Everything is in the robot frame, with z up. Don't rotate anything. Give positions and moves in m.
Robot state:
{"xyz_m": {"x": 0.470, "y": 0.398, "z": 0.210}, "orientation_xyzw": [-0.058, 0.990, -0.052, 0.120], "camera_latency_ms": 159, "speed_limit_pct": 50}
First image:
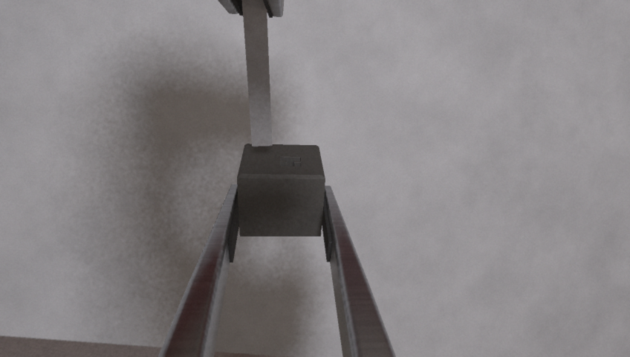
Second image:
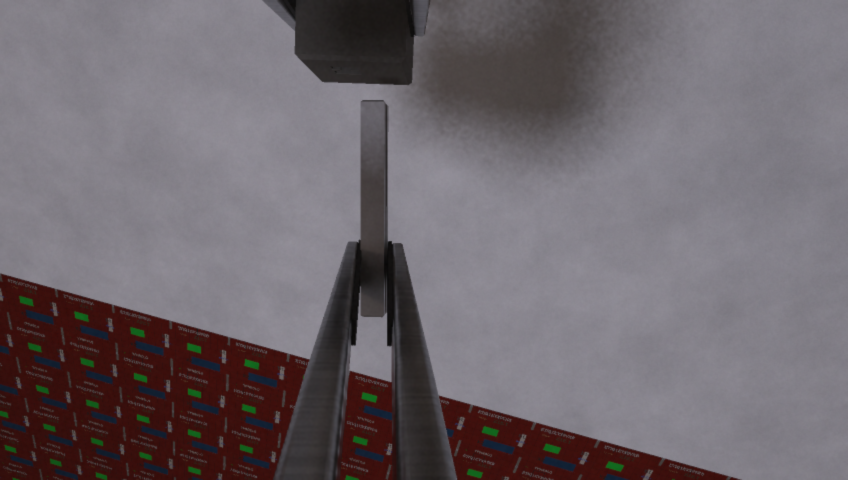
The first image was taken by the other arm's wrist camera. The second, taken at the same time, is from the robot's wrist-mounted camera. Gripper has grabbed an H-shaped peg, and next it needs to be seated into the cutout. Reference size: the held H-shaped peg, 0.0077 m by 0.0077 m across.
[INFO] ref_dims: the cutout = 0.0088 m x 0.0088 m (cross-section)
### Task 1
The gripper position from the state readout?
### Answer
{"x": 0.470, "y": 0.398, "z": 0.210}

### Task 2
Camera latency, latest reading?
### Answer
159 ms

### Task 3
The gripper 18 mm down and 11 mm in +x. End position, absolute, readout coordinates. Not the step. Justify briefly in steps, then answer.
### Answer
Now at {"x": 0.470, "y": 0.398, "z": 0.210}
Move by {"x": 0.011, "y": 0.000, "z": -0.018}
x: 0.470 + 0.011 = 0.481
y: 0.398 + 0.000 = 0.398
z: 0.210 - 0.018 = 0.192
=> {"x": 0.481, "y": 0.398, "z": 0.192}
